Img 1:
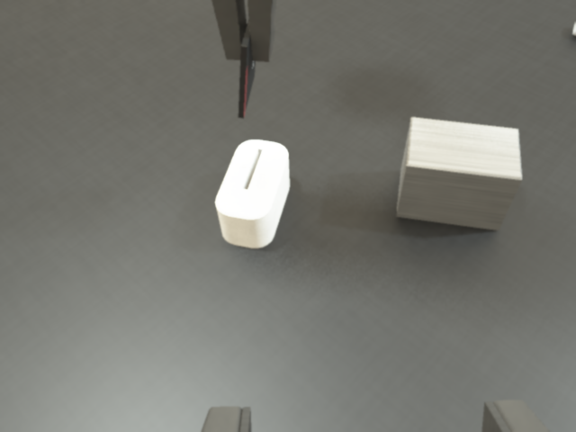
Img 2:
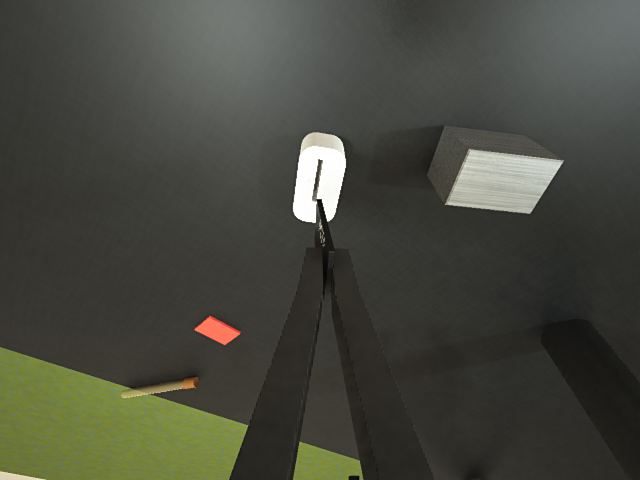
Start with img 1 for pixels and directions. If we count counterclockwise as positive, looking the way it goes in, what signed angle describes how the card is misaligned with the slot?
6°
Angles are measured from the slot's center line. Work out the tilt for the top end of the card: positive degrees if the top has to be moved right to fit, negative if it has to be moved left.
-7°
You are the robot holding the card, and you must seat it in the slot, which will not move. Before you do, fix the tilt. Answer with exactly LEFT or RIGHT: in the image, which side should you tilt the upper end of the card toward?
LEFT
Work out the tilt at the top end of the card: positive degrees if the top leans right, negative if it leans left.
+7°
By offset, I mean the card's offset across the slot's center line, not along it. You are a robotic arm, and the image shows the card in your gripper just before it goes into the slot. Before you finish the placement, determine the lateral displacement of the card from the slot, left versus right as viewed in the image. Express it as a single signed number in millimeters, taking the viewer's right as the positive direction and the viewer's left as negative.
+1.0 mm
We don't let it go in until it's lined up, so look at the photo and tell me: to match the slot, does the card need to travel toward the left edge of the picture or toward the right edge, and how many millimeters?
Toward the left edge, 1.0 mm
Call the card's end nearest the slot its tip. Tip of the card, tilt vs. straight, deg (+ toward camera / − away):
-3°
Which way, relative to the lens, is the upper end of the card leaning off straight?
Toward the lens
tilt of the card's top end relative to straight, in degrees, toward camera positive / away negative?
+3°
